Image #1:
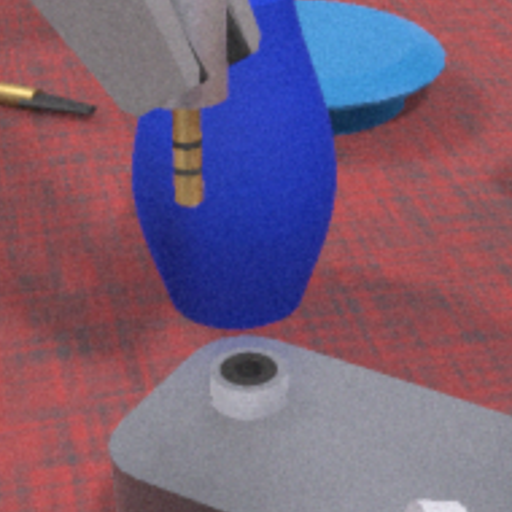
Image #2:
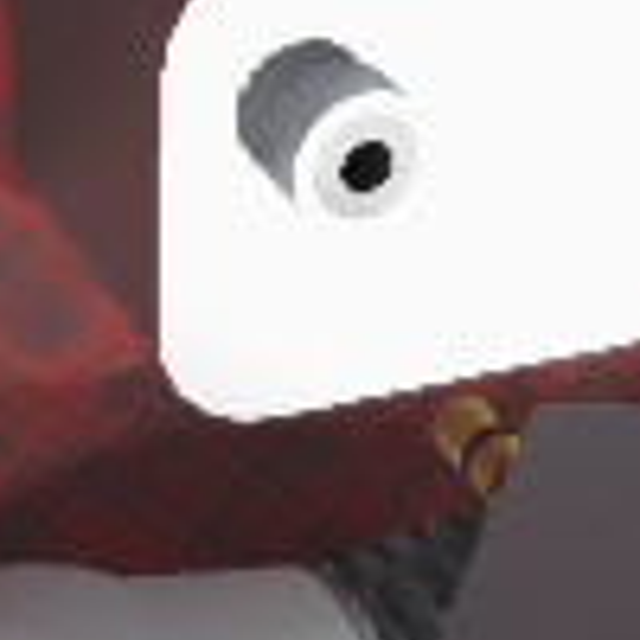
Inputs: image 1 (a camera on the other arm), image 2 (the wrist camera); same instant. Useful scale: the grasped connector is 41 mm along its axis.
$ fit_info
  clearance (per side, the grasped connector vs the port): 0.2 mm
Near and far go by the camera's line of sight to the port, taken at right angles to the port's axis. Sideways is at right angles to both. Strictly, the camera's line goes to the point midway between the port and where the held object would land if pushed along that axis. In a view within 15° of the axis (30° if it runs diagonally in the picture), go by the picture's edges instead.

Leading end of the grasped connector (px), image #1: [189, 203]
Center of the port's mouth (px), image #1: [248, 369]
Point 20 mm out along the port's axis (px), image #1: [246, 240]
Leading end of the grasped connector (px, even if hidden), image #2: [455, 418]
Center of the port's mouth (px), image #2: [367, 166]
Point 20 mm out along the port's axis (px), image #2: [520, 322]
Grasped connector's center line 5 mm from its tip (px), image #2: [495, 460]
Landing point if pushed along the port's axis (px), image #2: [270, 213]
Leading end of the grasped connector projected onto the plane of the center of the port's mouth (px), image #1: [196, 363]

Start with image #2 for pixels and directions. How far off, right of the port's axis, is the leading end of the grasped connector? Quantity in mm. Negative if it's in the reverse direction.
-6.6

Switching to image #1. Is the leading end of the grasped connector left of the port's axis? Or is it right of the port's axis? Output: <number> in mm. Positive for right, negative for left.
-6.9

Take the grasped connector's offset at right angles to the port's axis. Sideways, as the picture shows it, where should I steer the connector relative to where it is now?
Further right
